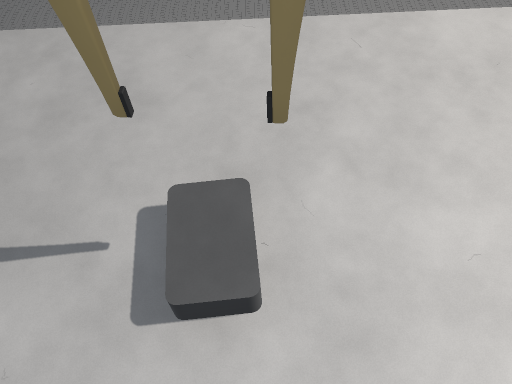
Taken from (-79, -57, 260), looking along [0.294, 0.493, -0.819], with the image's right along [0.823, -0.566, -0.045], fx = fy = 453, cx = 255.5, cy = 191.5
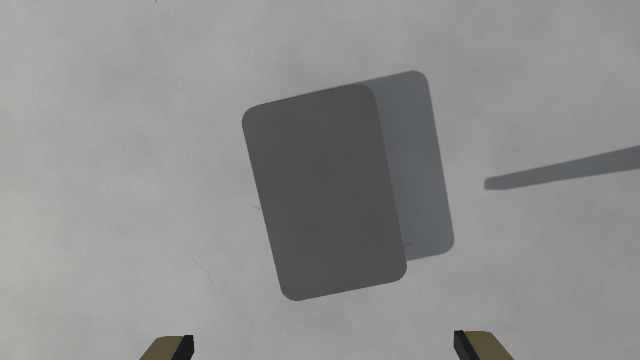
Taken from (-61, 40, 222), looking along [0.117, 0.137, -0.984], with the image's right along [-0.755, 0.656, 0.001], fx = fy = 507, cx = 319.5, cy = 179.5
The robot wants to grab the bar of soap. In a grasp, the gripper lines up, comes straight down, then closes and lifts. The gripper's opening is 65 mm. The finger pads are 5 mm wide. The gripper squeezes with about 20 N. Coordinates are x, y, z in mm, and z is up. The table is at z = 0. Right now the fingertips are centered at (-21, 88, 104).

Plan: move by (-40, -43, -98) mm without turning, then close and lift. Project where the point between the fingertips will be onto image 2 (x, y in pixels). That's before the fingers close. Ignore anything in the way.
(326, 96)

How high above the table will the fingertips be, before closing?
6 mm

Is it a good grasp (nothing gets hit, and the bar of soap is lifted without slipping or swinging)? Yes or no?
No

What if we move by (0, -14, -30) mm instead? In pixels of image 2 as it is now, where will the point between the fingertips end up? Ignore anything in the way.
(292, 259)

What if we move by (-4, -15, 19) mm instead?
(292, 326)
